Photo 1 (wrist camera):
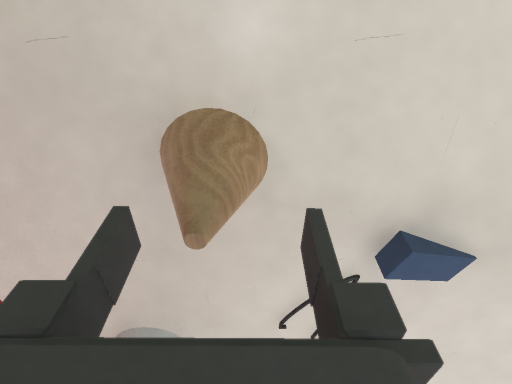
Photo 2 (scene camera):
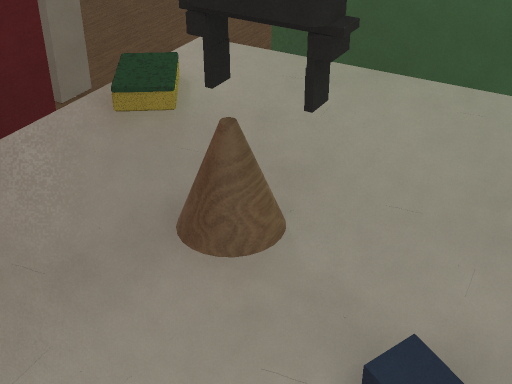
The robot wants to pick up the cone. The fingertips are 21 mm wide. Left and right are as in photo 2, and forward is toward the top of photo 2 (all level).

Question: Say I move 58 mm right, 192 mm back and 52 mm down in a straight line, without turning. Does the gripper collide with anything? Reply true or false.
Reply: false
